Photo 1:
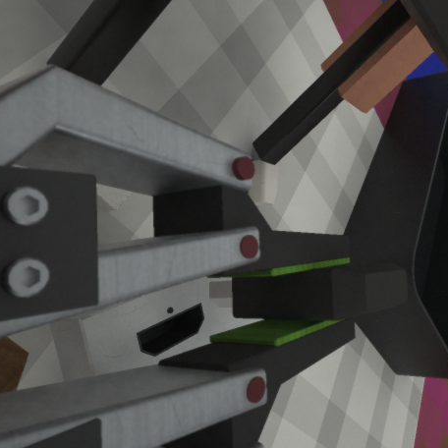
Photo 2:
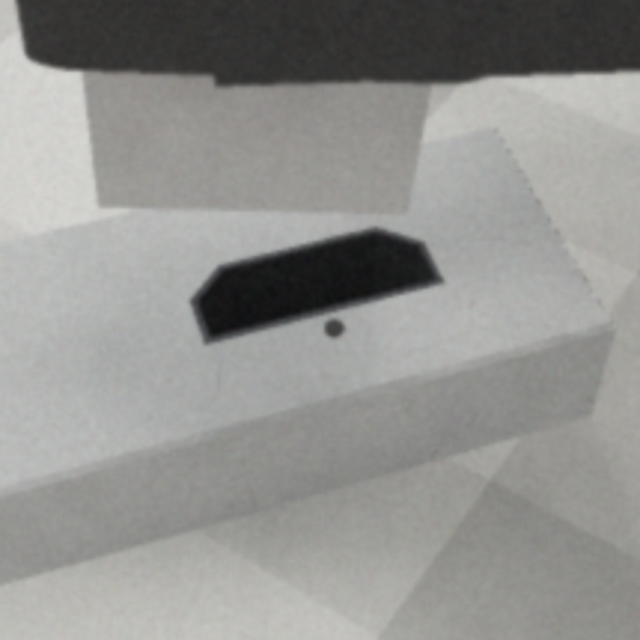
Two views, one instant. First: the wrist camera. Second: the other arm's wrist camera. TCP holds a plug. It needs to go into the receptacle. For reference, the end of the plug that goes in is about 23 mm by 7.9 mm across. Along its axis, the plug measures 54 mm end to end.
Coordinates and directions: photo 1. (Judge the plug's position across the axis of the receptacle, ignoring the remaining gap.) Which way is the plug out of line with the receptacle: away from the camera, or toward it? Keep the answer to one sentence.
It is out of line away from the camera.

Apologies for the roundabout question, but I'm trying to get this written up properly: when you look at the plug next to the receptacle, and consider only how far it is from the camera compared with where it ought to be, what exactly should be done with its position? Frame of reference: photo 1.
Move it closer to the camera

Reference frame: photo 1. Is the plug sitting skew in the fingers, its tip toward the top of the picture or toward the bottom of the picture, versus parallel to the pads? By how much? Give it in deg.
Down, 1°

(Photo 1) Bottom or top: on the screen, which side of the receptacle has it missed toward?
top

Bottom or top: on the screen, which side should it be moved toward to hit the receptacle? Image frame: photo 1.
bottom

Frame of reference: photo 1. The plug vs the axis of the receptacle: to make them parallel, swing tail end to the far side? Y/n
Yes

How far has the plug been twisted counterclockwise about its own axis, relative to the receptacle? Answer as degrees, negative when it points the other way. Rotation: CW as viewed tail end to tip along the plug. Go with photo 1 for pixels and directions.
-15

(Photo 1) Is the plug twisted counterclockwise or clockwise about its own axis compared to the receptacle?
Clockwise
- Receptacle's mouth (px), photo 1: (174, 330)
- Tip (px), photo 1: (240, 291)
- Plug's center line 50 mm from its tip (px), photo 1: (373, 288)
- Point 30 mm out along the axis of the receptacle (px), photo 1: (244, 333)
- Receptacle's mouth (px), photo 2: (312, 279)
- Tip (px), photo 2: (254, 176)
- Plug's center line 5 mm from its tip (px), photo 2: (255, 124)
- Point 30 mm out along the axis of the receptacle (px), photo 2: (300, 13)
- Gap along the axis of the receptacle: 24.5 mm
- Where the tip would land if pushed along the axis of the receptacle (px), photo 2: (273, 375)
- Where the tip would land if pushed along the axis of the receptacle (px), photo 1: (185, 292)

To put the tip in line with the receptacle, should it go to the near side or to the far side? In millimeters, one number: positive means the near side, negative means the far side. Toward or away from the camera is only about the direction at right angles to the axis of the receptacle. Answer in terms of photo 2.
-11.8
